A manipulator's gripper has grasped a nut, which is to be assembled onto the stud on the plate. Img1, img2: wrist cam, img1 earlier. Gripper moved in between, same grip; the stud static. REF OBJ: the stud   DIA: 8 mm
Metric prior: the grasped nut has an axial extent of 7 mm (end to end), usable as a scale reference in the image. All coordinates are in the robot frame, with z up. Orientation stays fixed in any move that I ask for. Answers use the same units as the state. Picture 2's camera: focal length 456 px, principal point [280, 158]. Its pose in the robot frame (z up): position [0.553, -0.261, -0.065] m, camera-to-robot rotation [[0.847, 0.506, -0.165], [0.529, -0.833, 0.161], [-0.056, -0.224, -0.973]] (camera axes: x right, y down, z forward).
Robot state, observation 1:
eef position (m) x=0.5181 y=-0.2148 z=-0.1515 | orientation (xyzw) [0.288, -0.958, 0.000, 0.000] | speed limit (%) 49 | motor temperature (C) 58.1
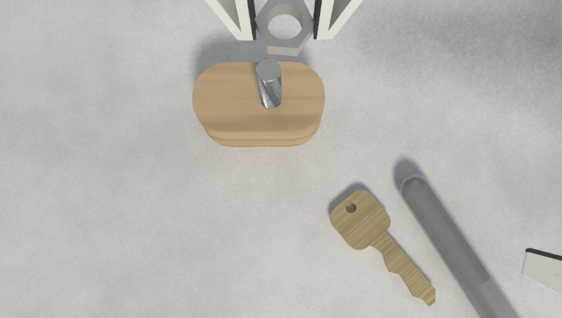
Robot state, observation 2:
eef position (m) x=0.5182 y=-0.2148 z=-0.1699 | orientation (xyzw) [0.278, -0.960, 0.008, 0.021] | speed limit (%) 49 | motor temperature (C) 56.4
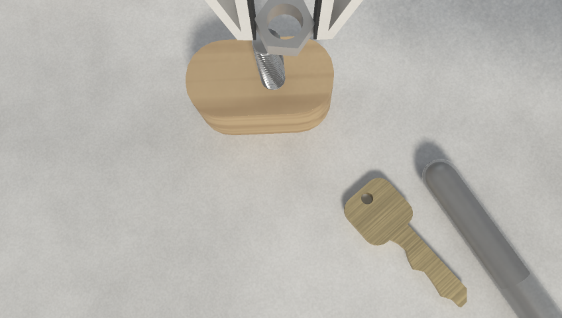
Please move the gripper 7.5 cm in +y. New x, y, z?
x=0.5182 y=-0.1398 z=-0.1699

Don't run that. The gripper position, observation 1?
x=0.5181 y=-0.2148 z=-0.1515
